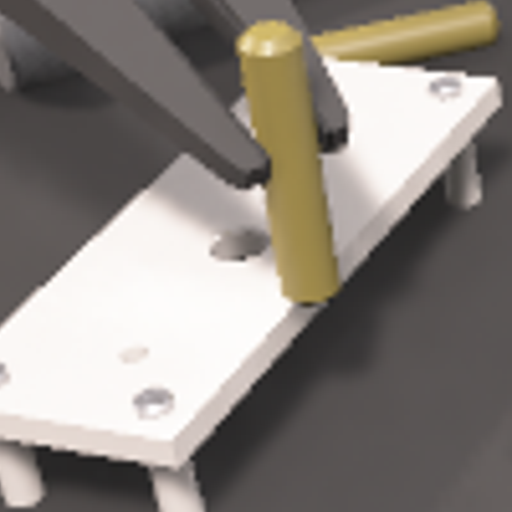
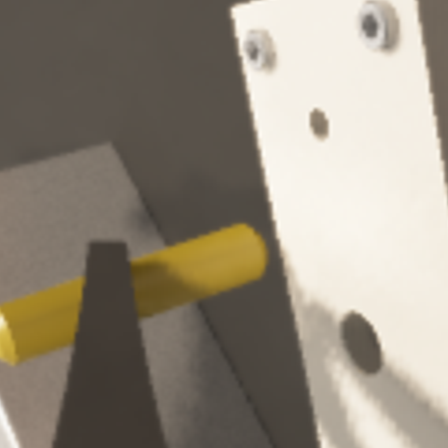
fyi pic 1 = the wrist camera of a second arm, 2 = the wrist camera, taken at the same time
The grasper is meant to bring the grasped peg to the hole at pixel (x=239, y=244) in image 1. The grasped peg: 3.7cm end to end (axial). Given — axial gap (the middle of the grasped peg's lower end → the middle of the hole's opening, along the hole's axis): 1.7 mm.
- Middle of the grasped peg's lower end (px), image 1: [312, 296]
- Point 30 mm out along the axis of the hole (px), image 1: [192, 40]
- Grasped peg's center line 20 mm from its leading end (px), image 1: [288, 156]
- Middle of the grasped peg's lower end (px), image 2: [257, 248]
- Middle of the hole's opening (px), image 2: [360, 344]
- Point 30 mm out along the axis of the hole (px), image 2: [137, 427]
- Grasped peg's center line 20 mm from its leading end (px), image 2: [120, 296]
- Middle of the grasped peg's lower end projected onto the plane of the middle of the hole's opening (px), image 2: [268, 244]
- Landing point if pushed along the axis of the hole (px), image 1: [314, 307]
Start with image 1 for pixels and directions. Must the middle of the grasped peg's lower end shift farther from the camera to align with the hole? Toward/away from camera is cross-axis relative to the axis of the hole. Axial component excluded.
Yes
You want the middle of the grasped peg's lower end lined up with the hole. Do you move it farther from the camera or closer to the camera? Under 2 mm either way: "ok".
Farther
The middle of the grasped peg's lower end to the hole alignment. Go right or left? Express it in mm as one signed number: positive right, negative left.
-7.5
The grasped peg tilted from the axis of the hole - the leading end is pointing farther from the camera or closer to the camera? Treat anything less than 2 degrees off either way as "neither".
neither
